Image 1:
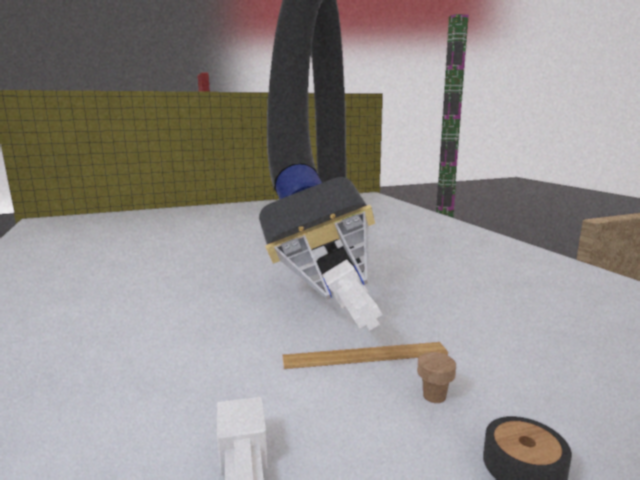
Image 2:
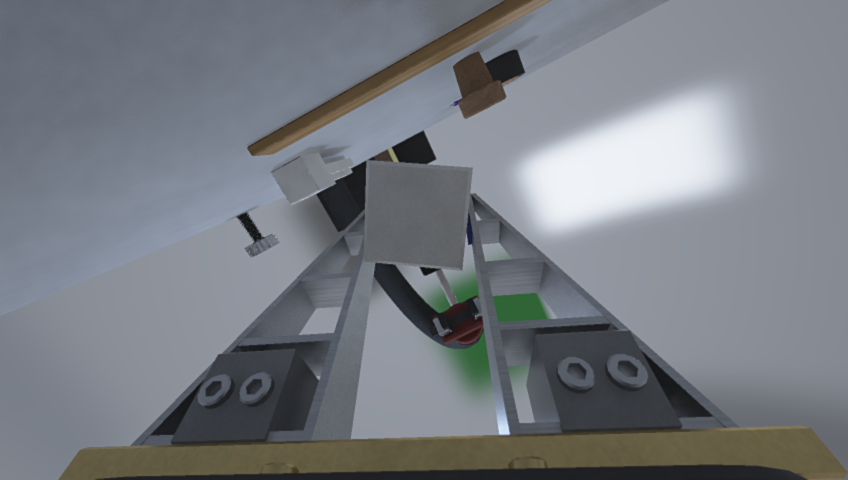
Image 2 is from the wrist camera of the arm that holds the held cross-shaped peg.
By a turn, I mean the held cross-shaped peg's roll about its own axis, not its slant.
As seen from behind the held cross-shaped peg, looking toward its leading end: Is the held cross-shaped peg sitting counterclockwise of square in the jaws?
no

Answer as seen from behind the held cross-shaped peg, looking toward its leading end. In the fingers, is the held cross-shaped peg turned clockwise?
yes

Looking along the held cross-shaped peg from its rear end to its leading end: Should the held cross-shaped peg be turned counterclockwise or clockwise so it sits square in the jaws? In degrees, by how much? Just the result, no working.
counterclockwise, 10°

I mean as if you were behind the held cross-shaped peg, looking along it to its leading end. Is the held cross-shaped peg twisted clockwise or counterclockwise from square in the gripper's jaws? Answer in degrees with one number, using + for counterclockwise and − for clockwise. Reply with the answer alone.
-10

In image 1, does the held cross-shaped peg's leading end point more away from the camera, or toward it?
toward
